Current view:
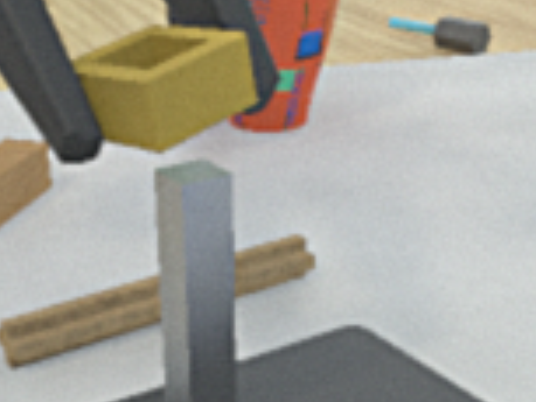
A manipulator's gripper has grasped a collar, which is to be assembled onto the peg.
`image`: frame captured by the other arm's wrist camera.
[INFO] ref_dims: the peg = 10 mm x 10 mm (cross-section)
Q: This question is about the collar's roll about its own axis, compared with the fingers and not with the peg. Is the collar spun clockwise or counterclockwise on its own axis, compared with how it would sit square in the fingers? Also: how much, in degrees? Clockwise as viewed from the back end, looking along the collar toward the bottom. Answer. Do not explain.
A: counterclockwise, 15°
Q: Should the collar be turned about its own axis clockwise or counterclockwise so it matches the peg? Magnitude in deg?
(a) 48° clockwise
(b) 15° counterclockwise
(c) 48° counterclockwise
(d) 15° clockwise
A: d
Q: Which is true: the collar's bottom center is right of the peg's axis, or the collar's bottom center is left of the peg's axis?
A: left
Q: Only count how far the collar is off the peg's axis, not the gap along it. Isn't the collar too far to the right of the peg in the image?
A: No
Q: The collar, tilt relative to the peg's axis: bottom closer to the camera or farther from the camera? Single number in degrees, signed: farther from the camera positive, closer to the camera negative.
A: 3
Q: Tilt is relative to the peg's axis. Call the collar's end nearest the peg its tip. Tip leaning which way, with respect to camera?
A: Away from the camera.
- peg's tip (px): (193, 171)
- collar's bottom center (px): (163, 118)
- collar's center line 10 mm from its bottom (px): (151, 62)
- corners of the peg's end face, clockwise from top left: (153, 169), (203, 158), (232, 174), (182, 185)
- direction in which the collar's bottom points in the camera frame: [0.17, 0.87, 0.46]
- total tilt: 9°
